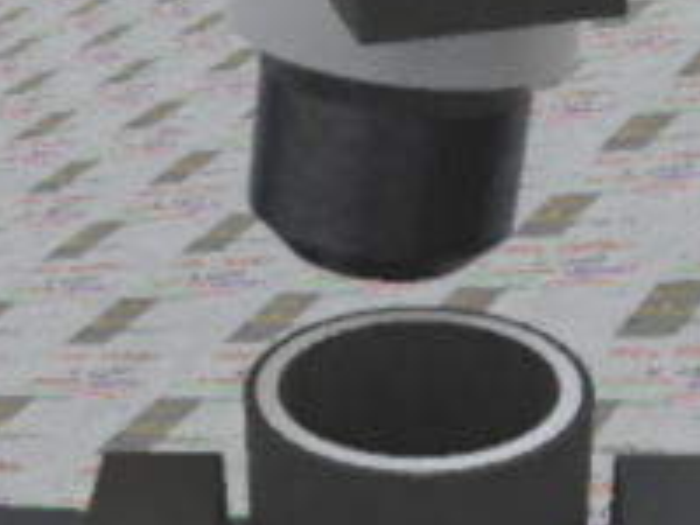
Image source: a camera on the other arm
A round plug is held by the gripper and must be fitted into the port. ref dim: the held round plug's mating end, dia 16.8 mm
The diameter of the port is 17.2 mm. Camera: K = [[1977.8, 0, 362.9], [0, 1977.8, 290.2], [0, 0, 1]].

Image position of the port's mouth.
(418, 385)
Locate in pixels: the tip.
(376, 244)
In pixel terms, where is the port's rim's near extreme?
(420, 459)
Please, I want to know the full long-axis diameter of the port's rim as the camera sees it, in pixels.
285 px
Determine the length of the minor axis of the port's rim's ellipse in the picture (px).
139 px
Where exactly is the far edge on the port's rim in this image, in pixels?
(417, 320)
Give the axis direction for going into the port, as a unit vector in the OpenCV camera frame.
[0.01, 0.89, 0.45]
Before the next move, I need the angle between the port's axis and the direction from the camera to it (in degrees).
61 degrees
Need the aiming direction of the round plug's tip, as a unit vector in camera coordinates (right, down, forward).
[-0.11, 0.91, 0.40]
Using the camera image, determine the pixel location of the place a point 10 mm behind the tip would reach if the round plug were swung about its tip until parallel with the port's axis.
(374, 95)
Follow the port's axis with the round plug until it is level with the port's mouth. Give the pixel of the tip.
(376, 318)
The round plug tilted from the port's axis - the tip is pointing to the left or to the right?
left
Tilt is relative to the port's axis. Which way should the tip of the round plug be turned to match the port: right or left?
Right
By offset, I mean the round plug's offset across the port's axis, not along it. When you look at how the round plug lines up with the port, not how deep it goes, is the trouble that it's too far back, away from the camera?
Yes
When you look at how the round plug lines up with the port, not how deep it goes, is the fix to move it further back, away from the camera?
No
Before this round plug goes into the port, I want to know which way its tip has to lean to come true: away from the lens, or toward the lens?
Away from the lens
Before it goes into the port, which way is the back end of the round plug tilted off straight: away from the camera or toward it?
The back end is tilted 3° away from the camera.
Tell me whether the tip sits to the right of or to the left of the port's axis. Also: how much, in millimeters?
left, 2.6 mm
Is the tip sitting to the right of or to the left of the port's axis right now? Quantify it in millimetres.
left, 2.6 mm
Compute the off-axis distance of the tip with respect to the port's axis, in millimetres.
9.2 mm
